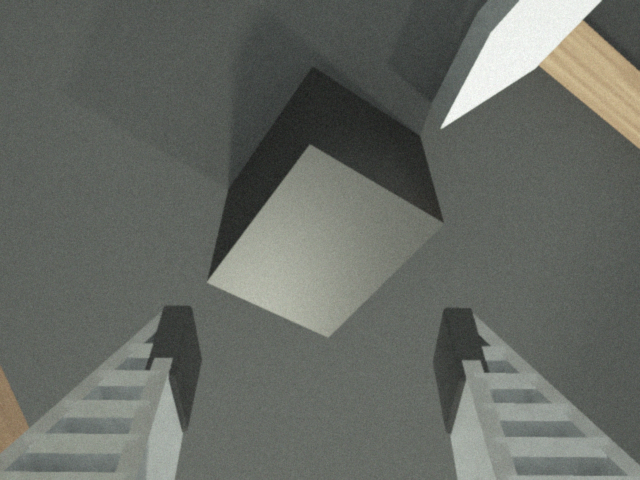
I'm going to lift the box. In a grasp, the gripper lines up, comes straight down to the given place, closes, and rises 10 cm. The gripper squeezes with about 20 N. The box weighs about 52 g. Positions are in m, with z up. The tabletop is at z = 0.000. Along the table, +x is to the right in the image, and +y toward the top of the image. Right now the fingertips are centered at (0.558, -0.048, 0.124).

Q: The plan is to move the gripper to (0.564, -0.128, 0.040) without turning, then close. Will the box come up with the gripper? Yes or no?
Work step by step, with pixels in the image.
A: Open fingertips: (272, 311) and (395, 312)
Their height above the table: 0.040 m
Way in: clear.
The fingers overlap it by 0.019 m from their tips.
They only catch its edge, so the first finger pushes it aside.
Answer: No
